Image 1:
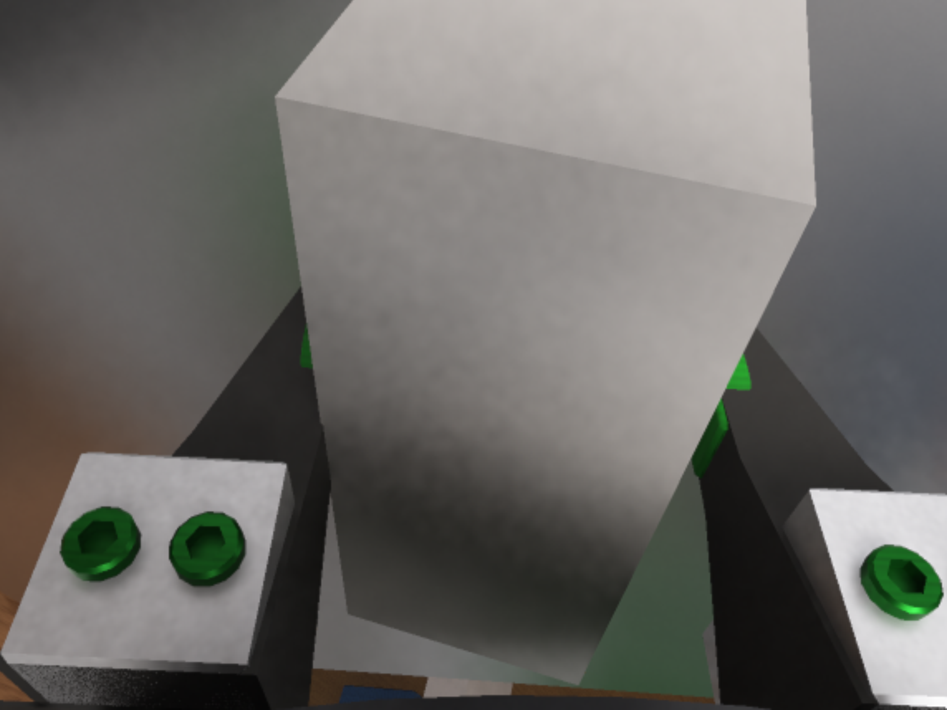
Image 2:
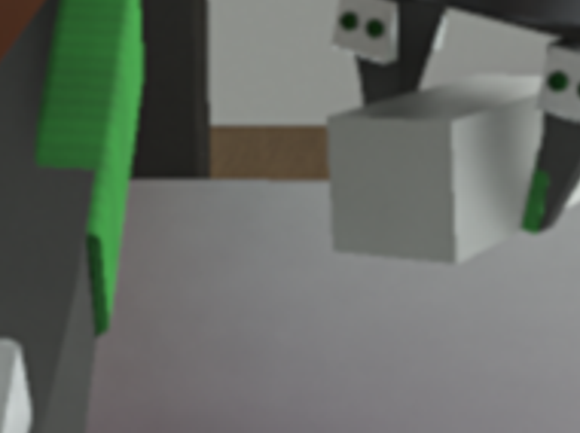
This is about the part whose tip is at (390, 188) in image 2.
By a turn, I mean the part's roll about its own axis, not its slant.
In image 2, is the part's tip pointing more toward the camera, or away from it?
toward

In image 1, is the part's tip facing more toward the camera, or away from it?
away

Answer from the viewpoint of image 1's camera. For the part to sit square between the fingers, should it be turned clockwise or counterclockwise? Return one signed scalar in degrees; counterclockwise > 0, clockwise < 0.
14

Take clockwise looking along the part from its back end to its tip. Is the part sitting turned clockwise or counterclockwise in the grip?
clockwise

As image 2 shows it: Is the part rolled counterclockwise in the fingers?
yes

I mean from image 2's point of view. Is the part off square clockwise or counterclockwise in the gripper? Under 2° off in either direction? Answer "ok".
counterclockwise
